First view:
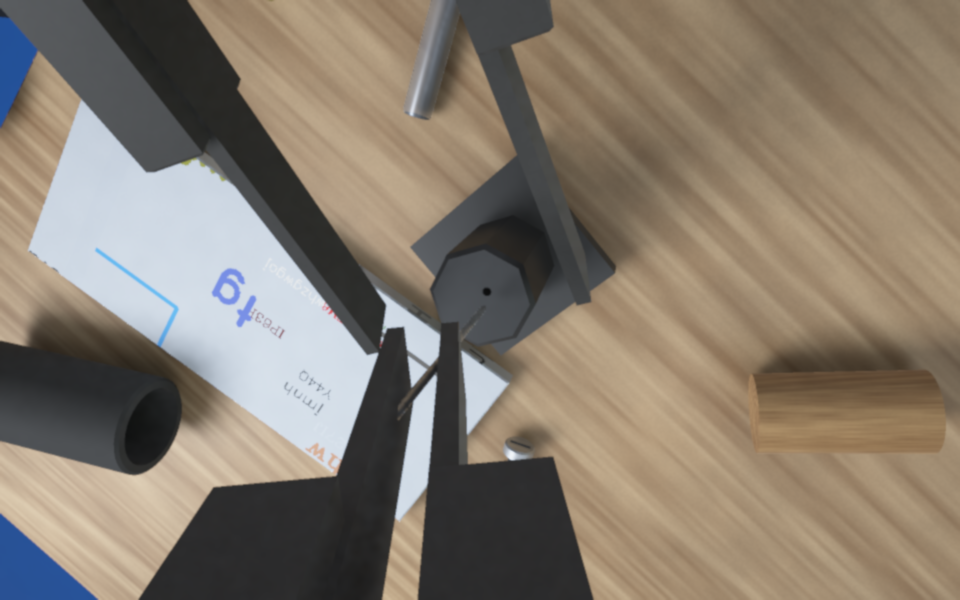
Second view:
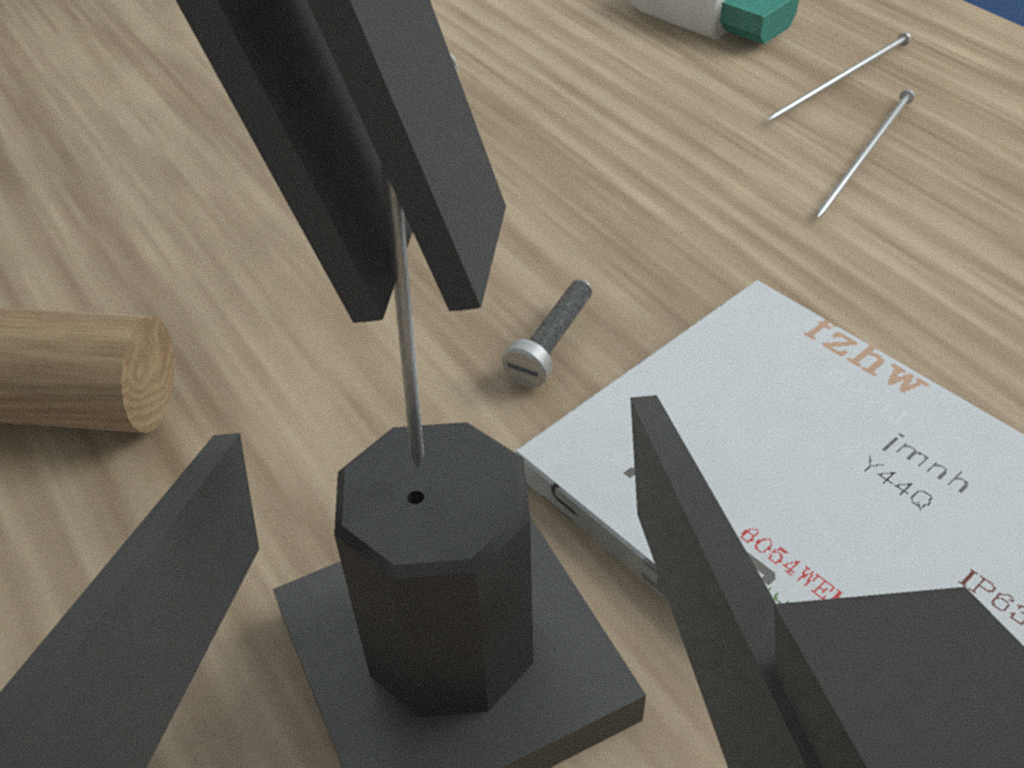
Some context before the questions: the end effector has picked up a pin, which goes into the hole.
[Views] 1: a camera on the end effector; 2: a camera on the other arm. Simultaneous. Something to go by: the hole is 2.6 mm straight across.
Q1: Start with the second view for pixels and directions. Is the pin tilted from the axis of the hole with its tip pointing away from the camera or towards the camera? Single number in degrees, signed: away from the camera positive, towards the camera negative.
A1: +1
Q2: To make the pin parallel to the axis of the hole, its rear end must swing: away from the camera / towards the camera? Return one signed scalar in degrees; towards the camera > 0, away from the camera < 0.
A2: -1
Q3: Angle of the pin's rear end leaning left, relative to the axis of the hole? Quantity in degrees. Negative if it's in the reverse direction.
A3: -2
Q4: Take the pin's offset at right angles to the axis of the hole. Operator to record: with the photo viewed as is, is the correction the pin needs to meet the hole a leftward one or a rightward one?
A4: Leftward
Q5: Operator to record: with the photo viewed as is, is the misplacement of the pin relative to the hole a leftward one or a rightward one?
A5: Rightward
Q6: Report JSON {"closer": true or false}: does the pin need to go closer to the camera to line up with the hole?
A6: {"closer": true}
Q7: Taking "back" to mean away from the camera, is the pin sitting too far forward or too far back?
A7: too far back
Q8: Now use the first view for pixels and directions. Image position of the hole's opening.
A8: (486,291)
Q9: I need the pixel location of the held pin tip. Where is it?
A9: (485,306)
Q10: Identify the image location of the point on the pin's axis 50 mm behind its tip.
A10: (422,382)
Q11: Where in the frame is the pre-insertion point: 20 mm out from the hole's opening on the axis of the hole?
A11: (469,315)
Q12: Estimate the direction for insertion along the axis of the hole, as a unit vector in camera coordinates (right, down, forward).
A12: [0.24, -0.31, 0.92]
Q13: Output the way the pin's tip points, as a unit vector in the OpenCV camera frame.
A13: [0.27, -0.31, 0.91]
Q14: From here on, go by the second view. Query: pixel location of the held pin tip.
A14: (418,467)
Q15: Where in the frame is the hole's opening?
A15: (415,497)
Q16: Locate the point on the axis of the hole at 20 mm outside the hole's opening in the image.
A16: (401,402)
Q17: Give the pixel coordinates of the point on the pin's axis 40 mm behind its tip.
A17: (398,249)
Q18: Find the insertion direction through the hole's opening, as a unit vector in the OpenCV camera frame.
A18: [0.03, 0.70, 0.71]
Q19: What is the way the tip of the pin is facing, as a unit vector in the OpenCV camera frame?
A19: [-0.01, 0.69, 0.72]
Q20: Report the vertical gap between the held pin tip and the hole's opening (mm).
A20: 3 mm
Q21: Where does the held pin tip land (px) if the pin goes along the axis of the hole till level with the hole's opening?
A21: (420,481)
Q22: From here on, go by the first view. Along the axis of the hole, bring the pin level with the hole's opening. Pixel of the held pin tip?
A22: (487,302)
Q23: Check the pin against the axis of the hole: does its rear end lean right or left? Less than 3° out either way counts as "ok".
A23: ok
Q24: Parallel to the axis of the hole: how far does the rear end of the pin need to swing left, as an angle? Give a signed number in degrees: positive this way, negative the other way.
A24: -2
